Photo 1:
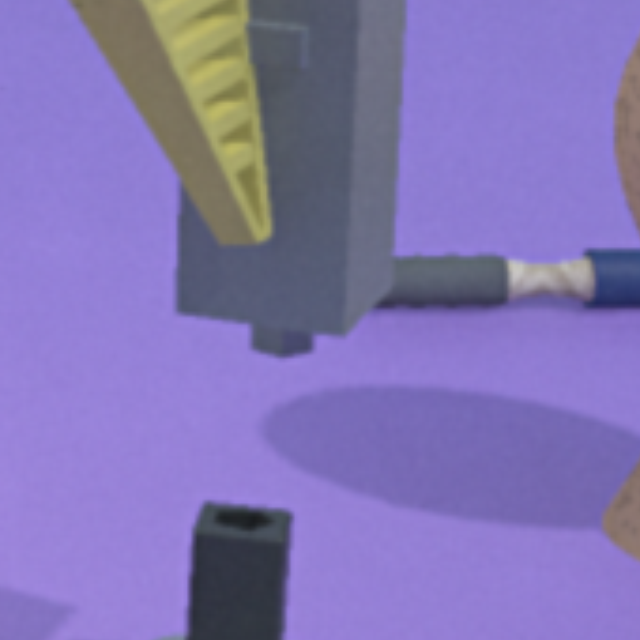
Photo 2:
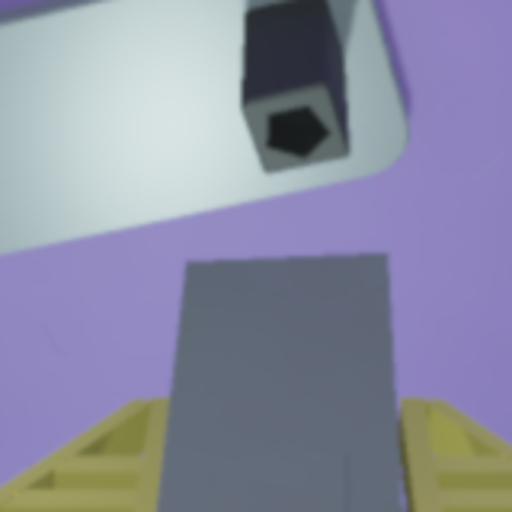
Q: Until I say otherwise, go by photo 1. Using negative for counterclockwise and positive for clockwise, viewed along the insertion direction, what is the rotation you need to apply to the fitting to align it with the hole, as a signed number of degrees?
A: -11°
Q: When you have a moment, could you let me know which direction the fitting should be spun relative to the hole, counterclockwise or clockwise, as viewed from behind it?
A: Counterclockwise
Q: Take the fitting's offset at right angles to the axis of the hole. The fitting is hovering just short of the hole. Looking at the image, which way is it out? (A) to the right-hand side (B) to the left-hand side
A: A
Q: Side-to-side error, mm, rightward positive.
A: 3.2 mm
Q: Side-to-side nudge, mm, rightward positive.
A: -3.2 mm
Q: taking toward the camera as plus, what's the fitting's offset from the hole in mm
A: +1.4 mm
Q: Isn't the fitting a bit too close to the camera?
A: Yes
